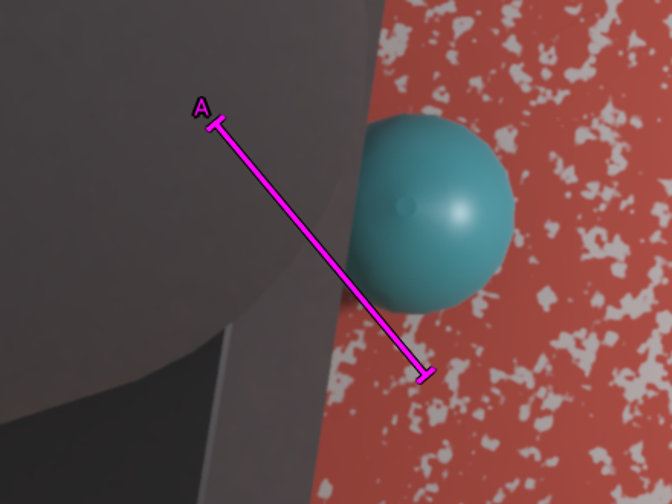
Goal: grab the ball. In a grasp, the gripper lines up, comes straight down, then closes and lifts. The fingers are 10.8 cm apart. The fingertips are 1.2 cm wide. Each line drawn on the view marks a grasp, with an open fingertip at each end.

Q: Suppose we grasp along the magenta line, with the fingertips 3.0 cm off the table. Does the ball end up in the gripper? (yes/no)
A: no
